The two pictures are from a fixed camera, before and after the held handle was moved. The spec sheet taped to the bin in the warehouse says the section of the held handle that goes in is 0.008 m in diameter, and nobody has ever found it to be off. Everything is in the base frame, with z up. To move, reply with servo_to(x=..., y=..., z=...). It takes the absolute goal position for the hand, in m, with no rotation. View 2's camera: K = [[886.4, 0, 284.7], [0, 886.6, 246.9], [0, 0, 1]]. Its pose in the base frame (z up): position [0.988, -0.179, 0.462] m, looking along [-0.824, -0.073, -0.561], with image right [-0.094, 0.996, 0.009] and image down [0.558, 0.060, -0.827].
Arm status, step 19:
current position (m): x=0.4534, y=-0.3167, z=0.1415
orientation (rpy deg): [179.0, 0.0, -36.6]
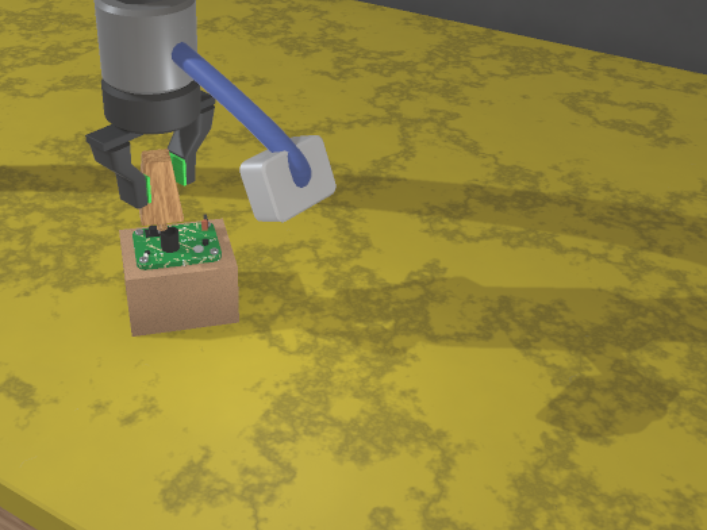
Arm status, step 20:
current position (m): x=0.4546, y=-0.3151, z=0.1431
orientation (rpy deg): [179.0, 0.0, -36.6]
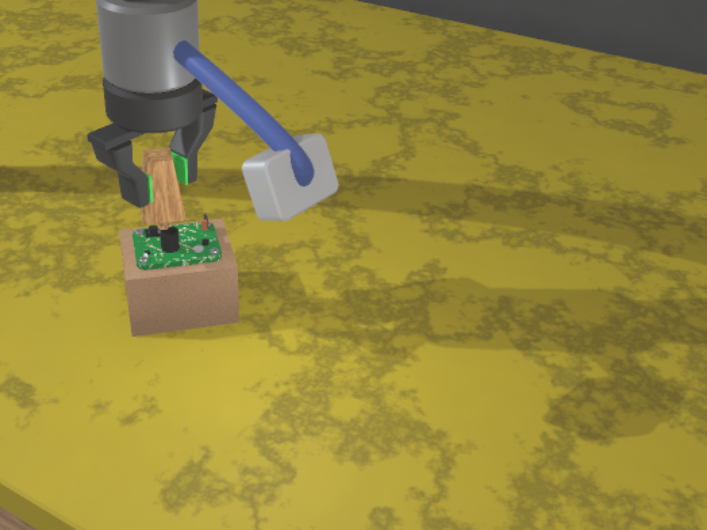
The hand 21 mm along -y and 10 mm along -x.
servo_to(x=0.4446, y=-0.3361, z=0.1431)
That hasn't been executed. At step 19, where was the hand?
x=0.4534, y=-0.3167, z=0.1415
